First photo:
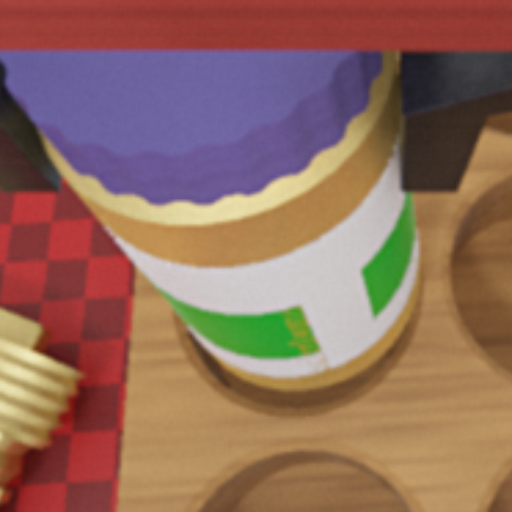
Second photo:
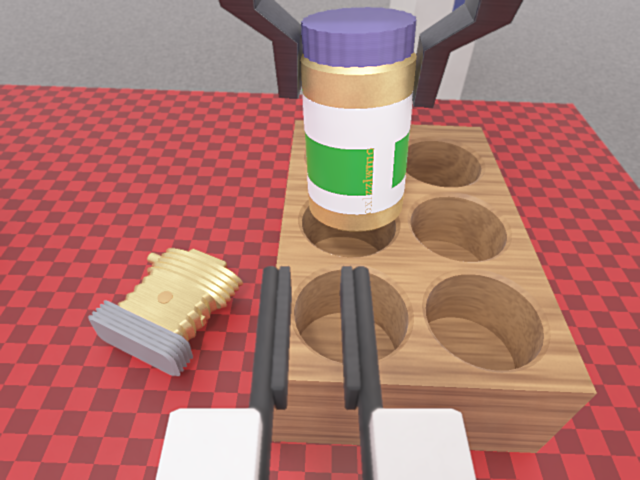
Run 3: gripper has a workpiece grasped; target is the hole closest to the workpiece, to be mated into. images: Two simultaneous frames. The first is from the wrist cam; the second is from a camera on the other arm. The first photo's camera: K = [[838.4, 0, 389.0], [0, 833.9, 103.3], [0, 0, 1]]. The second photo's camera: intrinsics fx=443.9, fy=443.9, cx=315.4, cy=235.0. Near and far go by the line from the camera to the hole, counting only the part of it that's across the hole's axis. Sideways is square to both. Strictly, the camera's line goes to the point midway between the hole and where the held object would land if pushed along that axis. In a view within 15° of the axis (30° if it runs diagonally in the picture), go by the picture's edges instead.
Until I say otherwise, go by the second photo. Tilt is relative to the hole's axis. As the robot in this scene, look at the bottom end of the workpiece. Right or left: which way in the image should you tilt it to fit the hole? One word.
left
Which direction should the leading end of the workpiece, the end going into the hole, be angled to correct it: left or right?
left
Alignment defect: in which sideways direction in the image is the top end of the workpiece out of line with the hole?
Left
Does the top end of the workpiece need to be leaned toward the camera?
Yes
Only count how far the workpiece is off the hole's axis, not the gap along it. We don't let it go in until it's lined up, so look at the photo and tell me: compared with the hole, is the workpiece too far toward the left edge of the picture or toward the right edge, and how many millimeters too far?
Toward the right edge, 2.5 mm
